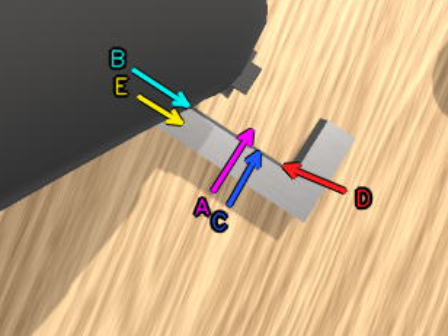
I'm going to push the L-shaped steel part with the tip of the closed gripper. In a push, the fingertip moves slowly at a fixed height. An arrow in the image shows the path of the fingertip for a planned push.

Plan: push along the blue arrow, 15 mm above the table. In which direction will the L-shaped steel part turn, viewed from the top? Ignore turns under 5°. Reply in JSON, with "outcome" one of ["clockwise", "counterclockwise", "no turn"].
{"outcome": "no turn"}
